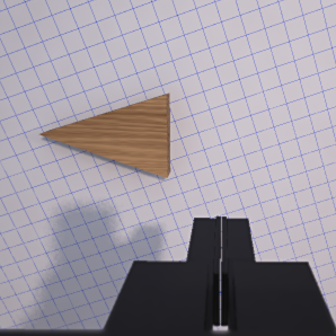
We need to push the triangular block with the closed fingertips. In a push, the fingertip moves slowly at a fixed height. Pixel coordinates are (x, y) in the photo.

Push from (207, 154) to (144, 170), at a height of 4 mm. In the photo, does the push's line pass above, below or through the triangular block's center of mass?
Below it

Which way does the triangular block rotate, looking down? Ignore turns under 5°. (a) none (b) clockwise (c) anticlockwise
b
